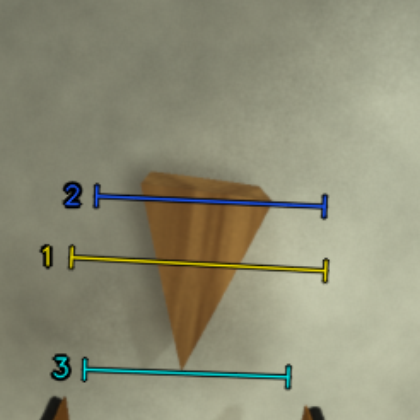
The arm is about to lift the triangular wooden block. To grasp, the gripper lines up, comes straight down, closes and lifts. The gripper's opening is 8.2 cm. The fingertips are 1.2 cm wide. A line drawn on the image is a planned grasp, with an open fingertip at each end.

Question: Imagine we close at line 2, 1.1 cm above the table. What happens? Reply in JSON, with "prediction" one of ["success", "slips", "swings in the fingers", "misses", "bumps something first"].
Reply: {"prediction": "success"}
